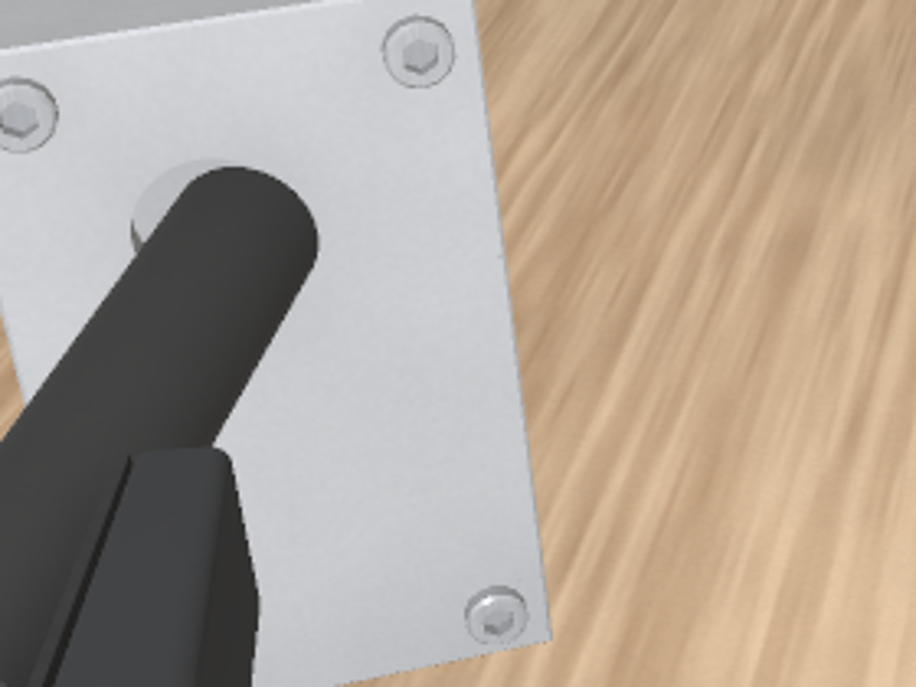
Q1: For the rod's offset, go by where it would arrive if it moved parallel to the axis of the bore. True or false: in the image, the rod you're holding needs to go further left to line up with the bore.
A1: True
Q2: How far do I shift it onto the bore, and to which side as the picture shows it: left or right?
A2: 2.9 mm to the left
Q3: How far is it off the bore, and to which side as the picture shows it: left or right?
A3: 2.9 mm to the right
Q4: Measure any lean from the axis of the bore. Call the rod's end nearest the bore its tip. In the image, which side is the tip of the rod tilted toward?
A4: Right
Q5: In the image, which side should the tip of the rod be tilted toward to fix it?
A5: Left
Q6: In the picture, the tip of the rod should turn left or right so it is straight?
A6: left
